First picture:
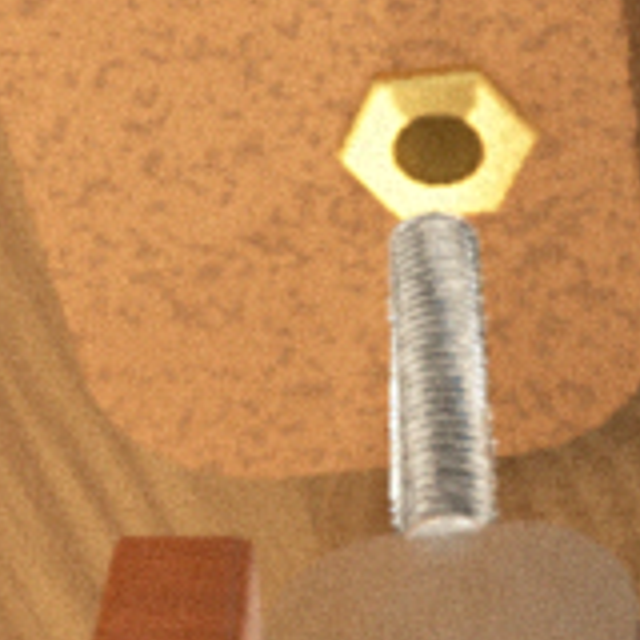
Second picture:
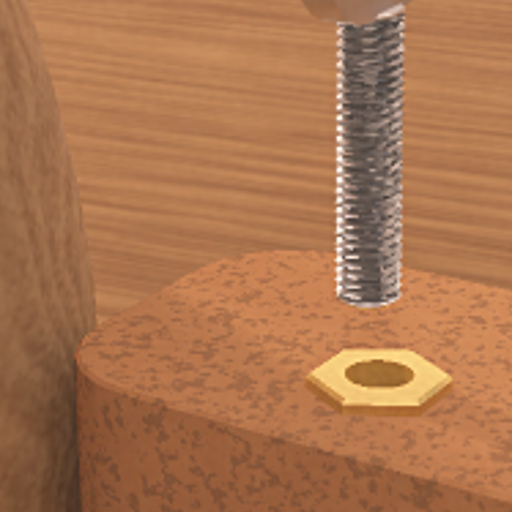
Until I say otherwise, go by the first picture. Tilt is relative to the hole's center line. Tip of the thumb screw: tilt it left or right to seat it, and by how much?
Right by 2.0°
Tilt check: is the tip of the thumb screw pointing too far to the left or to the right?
left
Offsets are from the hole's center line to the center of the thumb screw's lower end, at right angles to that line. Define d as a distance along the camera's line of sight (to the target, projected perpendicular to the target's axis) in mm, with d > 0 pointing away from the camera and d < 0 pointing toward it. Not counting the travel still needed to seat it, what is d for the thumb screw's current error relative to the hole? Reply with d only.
1.7
